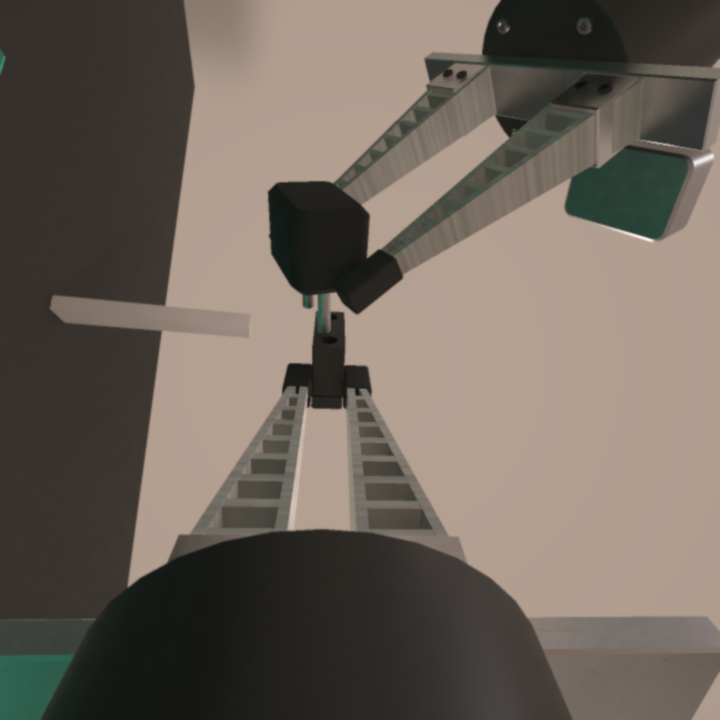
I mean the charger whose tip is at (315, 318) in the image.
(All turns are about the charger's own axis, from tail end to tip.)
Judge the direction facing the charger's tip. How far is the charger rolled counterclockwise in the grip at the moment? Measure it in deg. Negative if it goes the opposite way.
11

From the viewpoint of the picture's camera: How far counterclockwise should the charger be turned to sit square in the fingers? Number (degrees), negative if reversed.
11
